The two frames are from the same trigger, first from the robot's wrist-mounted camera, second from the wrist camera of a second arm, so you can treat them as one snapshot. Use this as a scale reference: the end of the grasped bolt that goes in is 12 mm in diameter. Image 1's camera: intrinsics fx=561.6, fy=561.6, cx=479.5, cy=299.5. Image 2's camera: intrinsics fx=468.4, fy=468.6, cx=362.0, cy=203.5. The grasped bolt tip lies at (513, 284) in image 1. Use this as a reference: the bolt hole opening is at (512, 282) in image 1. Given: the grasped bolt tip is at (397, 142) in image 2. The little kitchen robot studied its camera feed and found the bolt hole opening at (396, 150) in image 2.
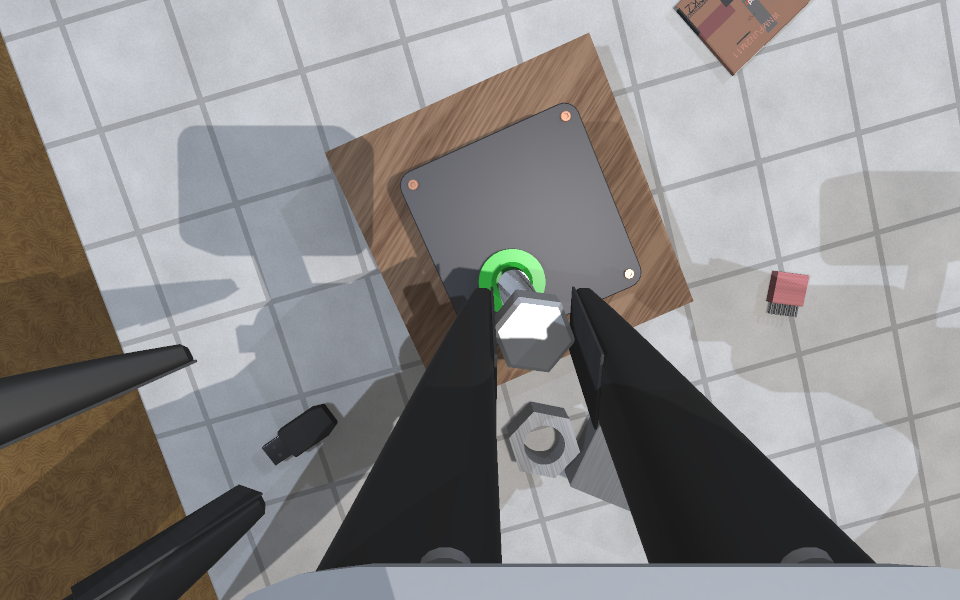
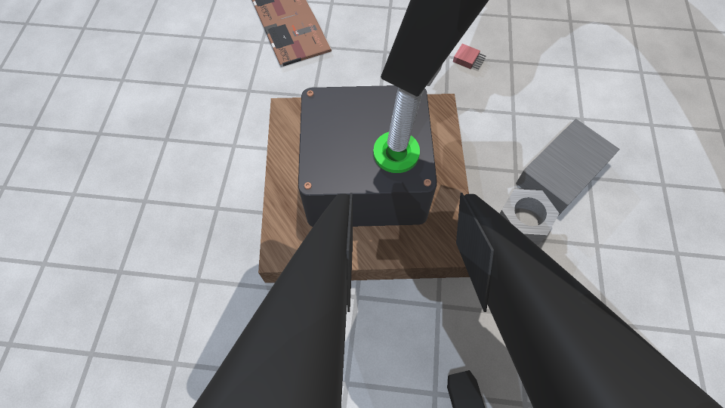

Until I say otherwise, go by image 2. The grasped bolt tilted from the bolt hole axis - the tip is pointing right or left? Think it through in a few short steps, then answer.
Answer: Tip at (397, 142)
30 mm back along its center line: (405, 110)
If it were straight, that would be at (401, 108)
The difference has a component of 4.3 px right
At about 2.04 px/mm, that's 4.3 / 2.04 = 2.1 mm
Its back end leans asin(2.1 / 30) = 4° that way, so its tip points left
=> Left
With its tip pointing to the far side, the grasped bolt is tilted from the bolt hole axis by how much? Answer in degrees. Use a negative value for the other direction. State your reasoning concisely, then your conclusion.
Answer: If it were straight, the grasped bolt would be seen about 34° from end-on
It's seen about 33° from end-on
Its back end leans 34 - 33 = 1° to the near side, so its tip points to the far side
=> 1
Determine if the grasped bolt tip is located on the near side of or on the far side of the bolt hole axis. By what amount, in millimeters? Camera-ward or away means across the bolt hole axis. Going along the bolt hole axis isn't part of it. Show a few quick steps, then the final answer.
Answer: Tip at (397, 142), bolt hole at (396, 150)
Gap along the axis ≈ 7.2 mm
Pushed straight in, it lands at (396, 150)
Its miss has a component of 0.0 px to the far side
Scale that way ≈ 1.5 px/mm
Offset = 0.0 / 1.5 = 0.0 mm
=> 0.0 mm
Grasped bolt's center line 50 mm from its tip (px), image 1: (526, 315)
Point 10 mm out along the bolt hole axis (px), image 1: (514, 285)
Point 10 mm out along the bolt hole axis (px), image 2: (397, 140)
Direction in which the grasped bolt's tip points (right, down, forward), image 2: [-0.06, 0.41, 0.91]
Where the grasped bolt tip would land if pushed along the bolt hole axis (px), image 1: (512, 282)
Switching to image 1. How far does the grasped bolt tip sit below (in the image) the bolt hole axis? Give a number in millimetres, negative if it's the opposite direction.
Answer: 0.0
